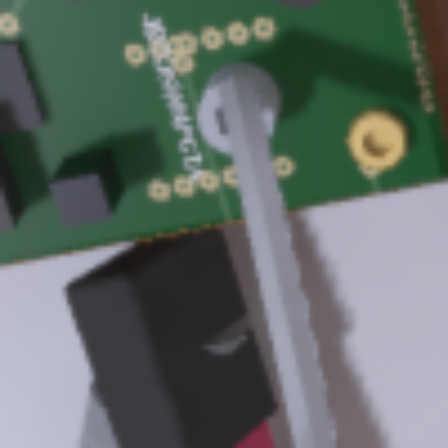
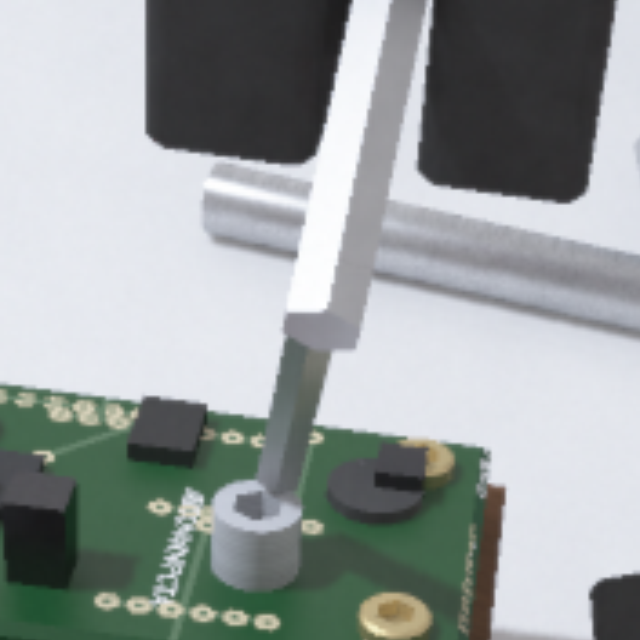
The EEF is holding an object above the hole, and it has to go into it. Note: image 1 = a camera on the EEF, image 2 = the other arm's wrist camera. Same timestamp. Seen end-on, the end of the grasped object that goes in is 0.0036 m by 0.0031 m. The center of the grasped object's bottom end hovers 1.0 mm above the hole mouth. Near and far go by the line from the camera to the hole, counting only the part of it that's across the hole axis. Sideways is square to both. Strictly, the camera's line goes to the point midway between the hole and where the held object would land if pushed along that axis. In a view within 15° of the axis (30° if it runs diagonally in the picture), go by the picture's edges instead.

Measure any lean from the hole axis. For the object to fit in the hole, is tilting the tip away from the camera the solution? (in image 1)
Yes
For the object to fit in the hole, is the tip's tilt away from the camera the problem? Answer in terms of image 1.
No
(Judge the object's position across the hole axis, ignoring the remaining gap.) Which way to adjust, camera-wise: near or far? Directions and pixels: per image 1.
Far.
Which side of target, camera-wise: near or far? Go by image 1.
Near.
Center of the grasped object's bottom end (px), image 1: [237, 88]
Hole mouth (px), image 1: [235, 119]
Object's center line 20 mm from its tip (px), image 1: [278, 271]
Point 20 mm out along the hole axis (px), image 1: [205, 203]
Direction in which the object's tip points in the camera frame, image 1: [-0.23, -0.86, 0.46]
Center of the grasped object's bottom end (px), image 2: [278, 475]
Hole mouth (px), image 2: [257, 505]
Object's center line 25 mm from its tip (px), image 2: [316, 311]
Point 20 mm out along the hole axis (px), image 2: [269, 257]
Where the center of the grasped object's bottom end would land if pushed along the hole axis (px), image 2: [277, 485]
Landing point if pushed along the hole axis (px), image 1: [238, 84]
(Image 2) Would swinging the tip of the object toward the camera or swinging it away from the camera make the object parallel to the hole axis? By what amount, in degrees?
Toward, 32°
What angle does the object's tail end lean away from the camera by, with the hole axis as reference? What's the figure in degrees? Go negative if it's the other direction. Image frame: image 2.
-32
